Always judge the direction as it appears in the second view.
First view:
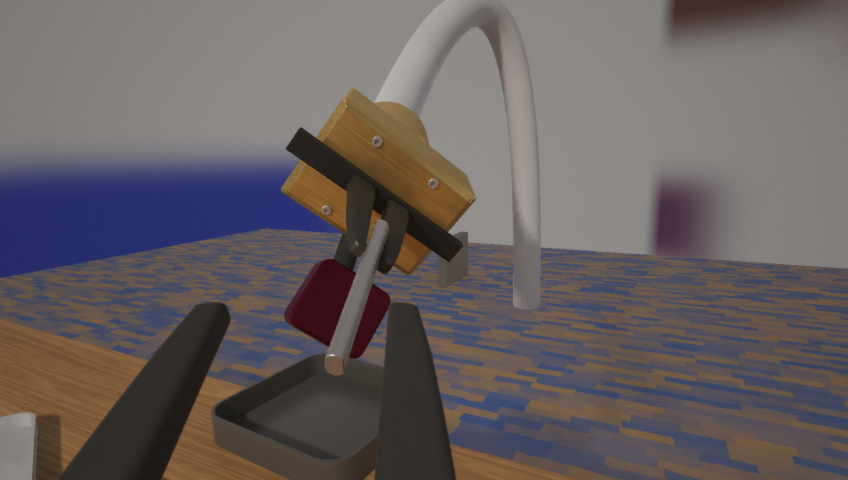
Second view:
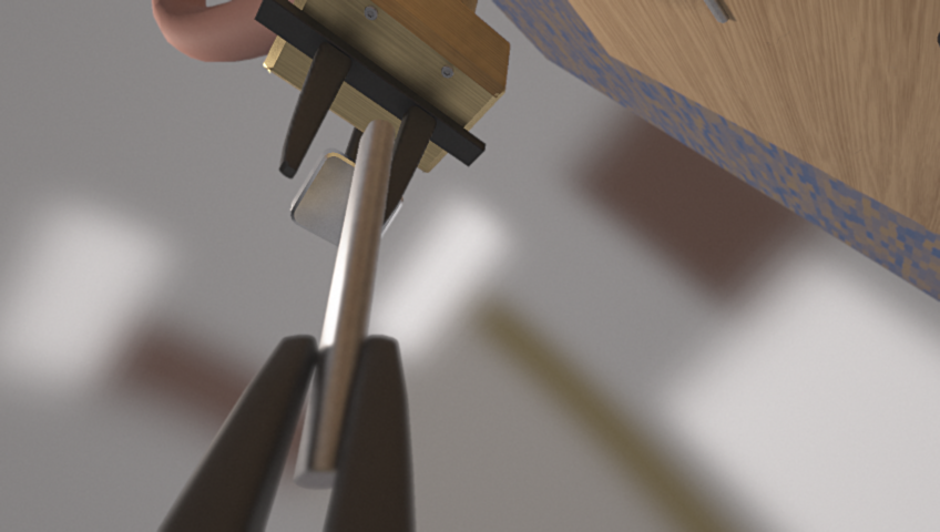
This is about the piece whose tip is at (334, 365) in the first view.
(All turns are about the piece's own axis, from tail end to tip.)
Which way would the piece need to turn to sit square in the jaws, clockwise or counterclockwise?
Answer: counterclockwise
